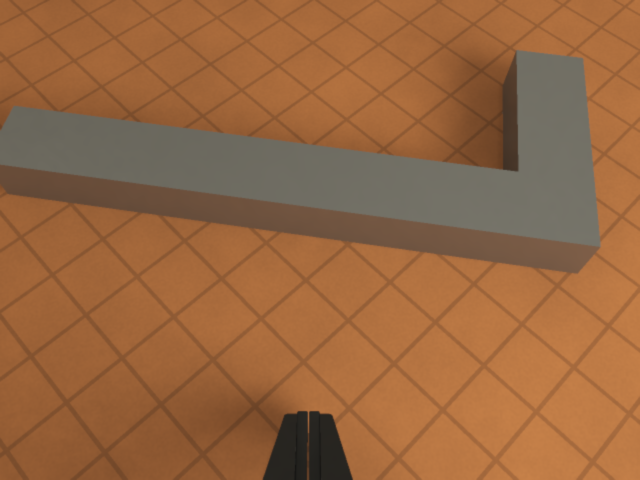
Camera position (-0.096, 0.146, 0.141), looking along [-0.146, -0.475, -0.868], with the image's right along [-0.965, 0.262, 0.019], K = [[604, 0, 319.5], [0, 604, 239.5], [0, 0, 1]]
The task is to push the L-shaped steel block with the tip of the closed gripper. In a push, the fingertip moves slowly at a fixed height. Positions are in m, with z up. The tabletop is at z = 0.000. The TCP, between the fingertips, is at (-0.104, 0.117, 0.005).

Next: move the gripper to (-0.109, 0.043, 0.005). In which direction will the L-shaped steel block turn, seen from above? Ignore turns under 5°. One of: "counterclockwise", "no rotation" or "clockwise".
clockwise

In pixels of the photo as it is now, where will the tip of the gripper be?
(258, 162)

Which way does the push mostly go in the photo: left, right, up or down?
up

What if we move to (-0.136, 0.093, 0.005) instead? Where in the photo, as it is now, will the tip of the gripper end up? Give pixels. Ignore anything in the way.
(407, 297)

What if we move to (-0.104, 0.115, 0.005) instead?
(306, 420)
